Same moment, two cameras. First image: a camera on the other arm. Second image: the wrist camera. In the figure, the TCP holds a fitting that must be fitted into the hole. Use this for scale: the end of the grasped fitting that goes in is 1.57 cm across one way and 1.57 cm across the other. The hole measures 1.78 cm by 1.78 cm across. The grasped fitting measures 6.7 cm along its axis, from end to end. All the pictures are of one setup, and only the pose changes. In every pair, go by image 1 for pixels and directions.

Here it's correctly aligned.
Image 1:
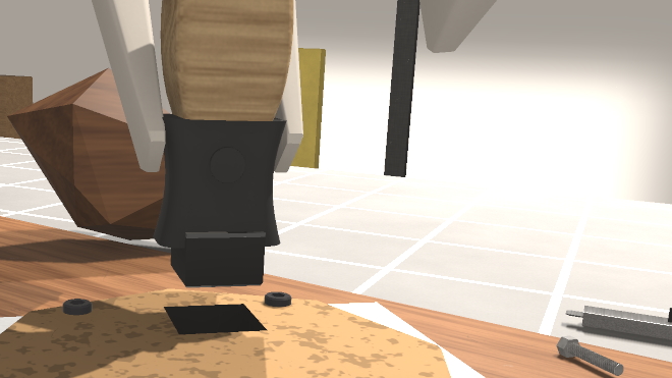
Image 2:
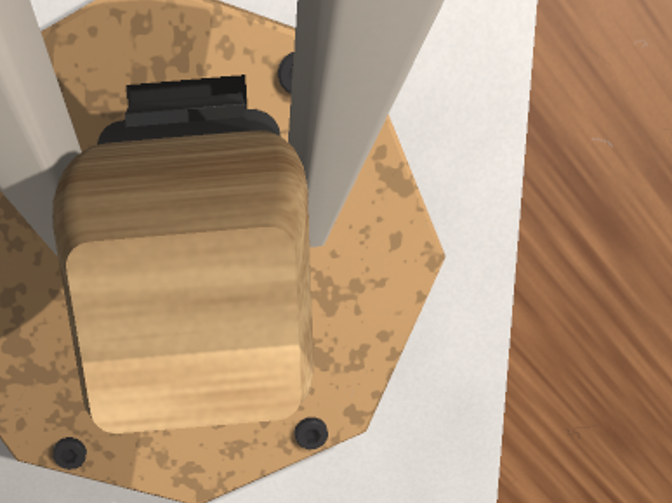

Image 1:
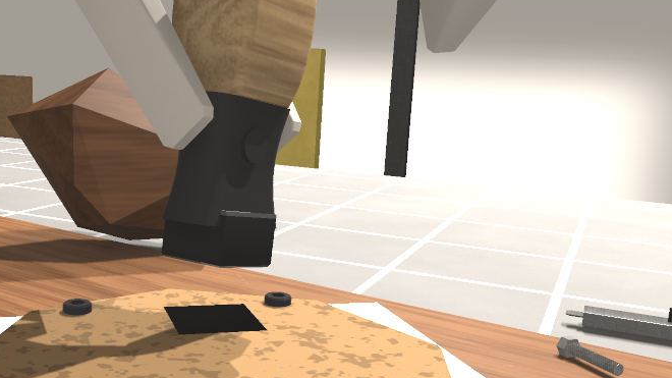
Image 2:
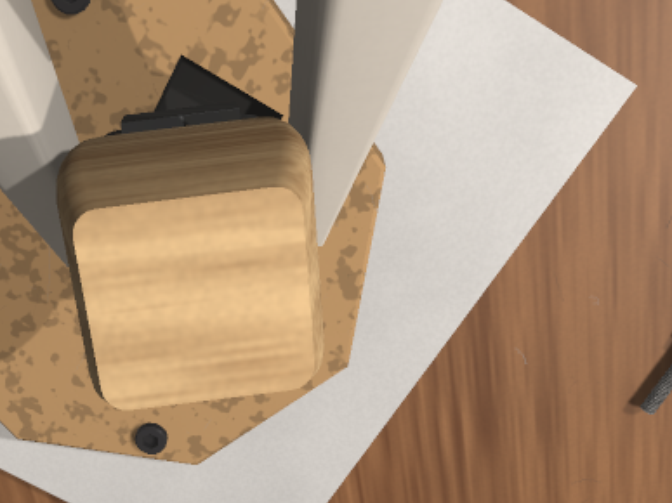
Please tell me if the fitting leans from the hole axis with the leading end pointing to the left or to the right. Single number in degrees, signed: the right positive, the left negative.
-4.4
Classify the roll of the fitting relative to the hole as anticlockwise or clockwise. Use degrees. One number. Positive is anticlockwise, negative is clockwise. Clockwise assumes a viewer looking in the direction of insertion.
35.1
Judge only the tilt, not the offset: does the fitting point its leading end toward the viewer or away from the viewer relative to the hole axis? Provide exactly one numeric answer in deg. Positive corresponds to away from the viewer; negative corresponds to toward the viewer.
-8.2
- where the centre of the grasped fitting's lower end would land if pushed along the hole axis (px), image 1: [213, 321]

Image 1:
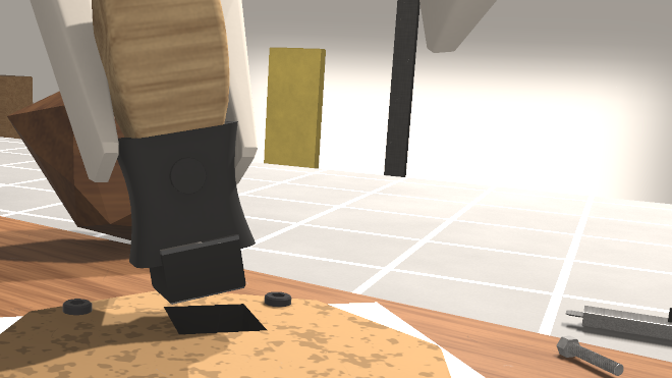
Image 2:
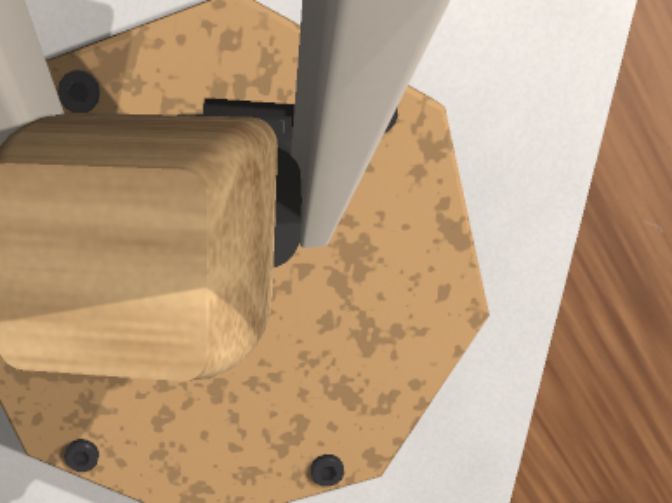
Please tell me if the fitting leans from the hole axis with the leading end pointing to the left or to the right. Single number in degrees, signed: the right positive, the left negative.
10.7
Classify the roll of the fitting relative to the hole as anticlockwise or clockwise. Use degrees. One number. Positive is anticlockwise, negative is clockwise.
3.6
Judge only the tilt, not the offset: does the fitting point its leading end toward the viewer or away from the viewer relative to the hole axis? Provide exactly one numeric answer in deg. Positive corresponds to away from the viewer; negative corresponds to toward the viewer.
-1.9
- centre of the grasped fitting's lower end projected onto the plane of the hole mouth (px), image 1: [197, 319]

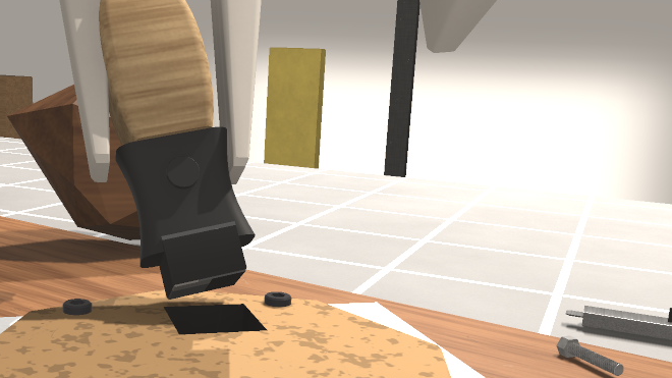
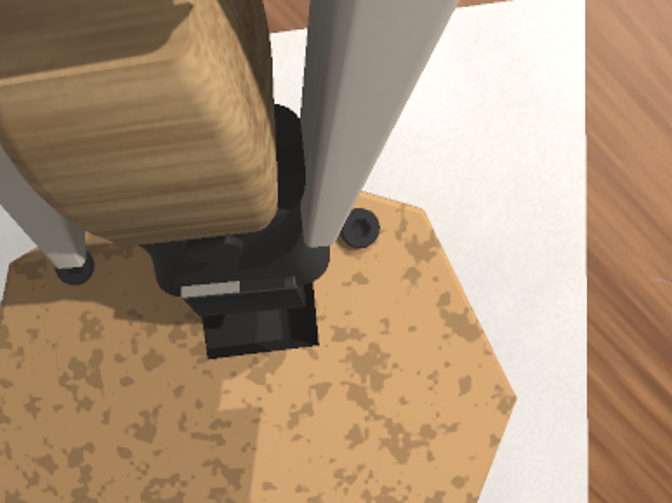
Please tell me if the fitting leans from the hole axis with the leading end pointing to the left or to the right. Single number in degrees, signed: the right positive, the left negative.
15.9
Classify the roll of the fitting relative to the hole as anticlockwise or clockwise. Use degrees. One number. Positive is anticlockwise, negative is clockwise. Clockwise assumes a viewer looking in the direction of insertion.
-2.6
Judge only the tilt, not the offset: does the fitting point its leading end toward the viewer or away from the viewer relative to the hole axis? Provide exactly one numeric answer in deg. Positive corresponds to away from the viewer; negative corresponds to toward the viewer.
-25.2
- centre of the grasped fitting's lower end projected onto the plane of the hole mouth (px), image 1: [205, 309]

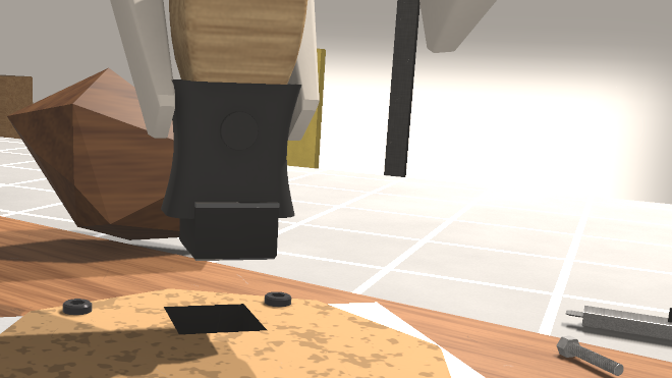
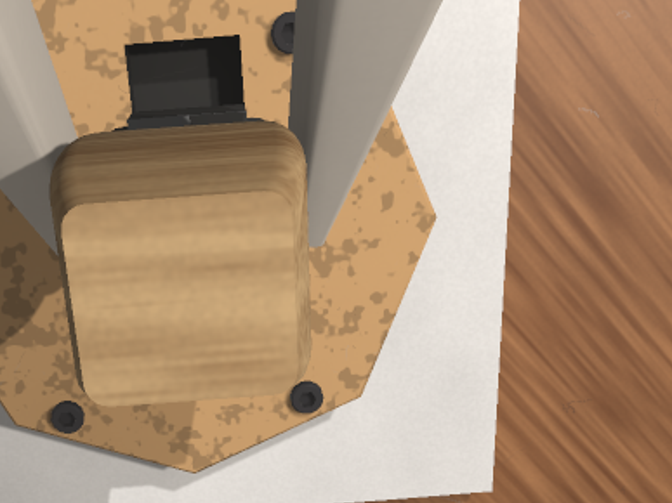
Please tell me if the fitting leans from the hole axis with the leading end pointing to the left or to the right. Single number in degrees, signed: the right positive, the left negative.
0.1
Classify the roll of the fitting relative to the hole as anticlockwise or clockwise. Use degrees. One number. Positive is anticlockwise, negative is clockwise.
-0.7
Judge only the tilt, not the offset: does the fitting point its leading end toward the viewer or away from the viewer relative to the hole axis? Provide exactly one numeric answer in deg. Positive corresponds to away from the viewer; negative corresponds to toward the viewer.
-0.3
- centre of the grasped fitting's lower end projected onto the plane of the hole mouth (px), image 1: [222, 329]

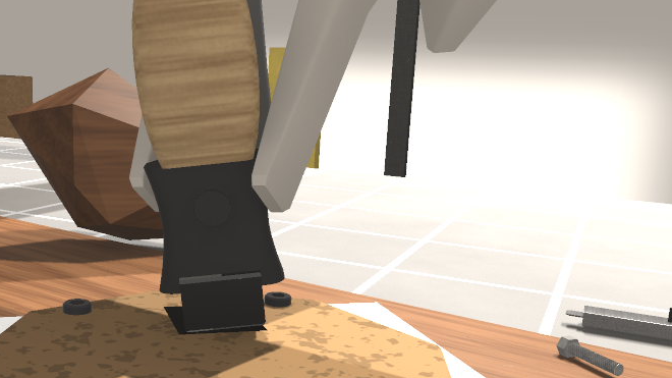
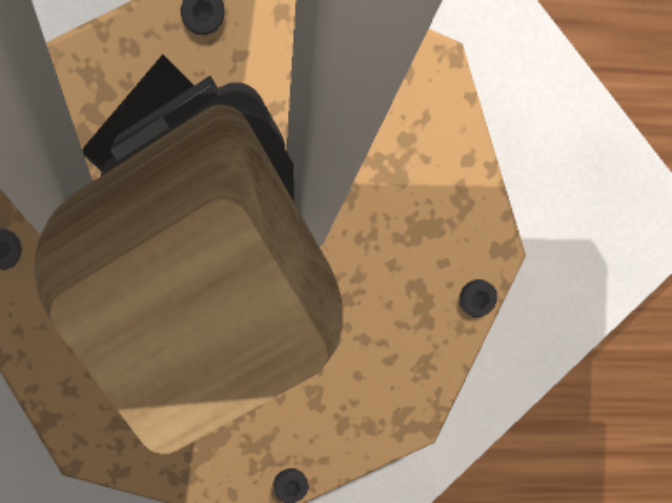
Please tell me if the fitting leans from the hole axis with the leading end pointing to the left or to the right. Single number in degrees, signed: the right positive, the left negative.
8.3
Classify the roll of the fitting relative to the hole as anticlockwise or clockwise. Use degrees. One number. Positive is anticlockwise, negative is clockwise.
-15.0
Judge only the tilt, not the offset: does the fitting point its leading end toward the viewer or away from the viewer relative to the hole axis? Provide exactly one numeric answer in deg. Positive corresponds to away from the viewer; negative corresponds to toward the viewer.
1.5
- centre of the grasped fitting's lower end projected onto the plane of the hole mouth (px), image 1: [226, 322]
